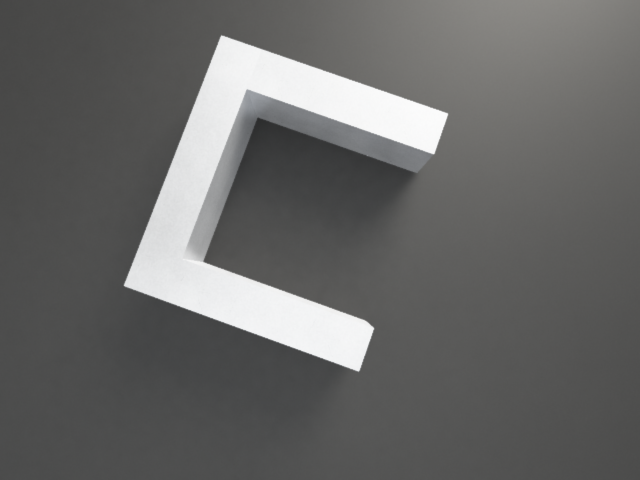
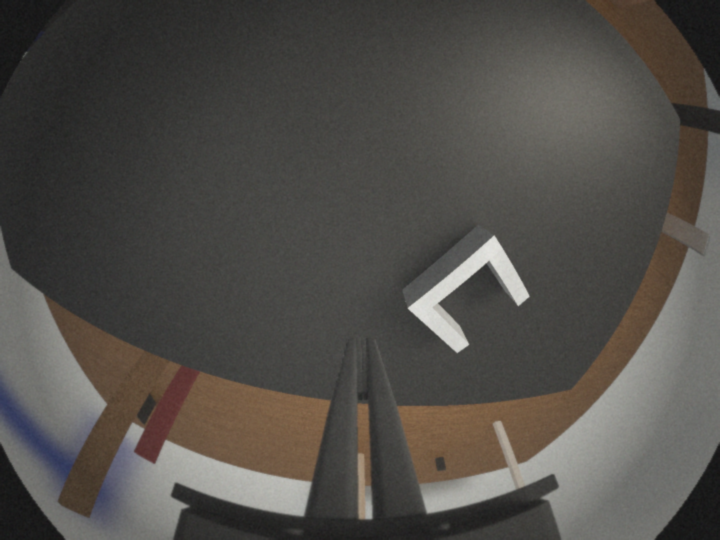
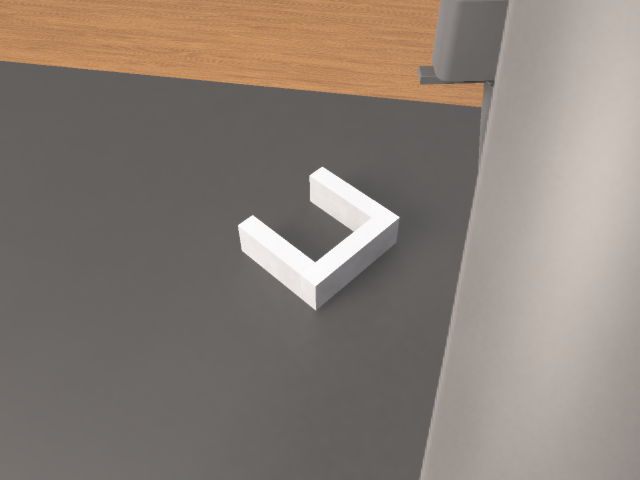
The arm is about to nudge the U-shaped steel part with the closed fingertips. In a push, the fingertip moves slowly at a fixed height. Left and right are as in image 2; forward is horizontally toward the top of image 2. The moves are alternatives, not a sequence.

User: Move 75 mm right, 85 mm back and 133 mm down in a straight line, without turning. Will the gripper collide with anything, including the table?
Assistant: Yes

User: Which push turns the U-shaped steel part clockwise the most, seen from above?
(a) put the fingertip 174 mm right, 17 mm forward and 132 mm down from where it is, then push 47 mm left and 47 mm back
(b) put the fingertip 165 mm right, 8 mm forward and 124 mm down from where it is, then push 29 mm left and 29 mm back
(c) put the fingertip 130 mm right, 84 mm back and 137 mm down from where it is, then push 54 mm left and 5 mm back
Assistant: (c)

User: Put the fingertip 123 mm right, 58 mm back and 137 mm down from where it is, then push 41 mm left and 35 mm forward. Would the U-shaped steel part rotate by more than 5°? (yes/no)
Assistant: no

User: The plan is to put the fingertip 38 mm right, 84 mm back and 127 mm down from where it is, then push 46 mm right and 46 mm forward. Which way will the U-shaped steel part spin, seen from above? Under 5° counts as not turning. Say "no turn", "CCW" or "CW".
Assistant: CW

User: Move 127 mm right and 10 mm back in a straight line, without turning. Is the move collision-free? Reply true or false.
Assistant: true

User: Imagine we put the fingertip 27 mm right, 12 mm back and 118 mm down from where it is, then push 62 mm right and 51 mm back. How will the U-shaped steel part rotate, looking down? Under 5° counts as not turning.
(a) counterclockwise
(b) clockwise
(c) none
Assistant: a

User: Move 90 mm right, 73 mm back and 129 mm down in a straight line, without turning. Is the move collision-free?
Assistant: No.

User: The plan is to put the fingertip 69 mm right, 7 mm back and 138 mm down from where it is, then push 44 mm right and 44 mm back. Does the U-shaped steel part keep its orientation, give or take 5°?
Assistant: Yes

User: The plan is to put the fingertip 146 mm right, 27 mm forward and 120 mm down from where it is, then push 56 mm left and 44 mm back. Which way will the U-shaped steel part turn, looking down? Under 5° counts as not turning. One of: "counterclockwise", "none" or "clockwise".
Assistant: counterclockwise

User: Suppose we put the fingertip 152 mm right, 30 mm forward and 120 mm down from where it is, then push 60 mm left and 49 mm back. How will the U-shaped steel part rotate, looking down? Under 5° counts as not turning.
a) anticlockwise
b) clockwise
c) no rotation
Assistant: a

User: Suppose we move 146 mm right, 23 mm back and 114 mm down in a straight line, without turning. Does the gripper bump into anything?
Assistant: Yes.

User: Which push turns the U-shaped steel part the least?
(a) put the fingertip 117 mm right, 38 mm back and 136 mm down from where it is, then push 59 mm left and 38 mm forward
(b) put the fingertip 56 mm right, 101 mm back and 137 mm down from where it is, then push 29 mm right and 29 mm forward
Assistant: (b)
